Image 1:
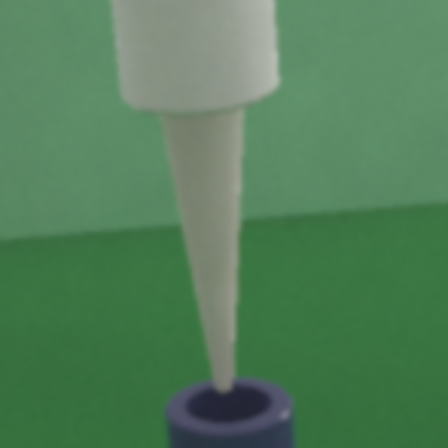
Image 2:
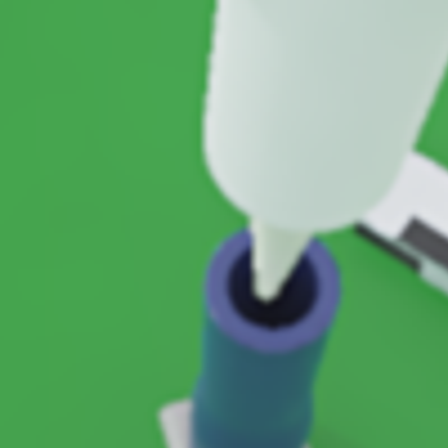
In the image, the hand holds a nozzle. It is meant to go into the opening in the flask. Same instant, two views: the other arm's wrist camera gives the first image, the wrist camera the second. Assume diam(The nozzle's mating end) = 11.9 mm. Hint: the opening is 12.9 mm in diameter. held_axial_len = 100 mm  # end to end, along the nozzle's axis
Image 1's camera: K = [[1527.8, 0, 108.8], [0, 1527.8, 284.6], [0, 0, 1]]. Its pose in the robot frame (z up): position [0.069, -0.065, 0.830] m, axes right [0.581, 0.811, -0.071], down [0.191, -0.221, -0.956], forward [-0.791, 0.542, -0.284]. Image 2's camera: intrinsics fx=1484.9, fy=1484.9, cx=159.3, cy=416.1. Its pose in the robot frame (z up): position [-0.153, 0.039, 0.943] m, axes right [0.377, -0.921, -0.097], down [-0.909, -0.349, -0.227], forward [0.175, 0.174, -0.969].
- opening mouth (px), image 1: (228, 403)
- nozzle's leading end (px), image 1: (223, 387)
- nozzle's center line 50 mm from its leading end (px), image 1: (197, 57)
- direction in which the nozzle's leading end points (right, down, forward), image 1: [0.10, 0.91, 0.40]
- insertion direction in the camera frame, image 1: [0.10, 0.93, 0.36]
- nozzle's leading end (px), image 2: (266, 288)
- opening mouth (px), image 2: (273, 285)
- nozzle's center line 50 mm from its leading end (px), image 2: (310, 119)
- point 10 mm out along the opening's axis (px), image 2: (277, 259)
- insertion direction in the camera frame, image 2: [0.02, 0.25, 0.97]
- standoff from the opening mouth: 2.0 mm
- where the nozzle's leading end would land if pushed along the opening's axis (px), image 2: (265, 293)
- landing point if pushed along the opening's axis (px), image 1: (224, 399)
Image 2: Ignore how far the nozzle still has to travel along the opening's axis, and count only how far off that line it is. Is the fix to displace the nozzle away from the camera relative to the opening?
Yes
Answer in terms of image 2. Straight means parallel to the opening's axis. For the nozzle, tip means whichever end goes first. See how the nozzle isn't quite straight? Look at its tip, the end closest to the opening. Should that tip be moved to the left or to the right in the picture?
Right
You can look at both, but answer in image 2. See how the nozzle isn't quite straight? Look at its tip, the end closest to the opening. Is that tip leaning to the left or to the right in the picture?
Left
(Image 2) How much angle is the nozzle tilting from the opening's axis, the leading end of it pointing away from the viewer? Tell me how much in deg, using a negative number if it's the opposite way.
-1.3
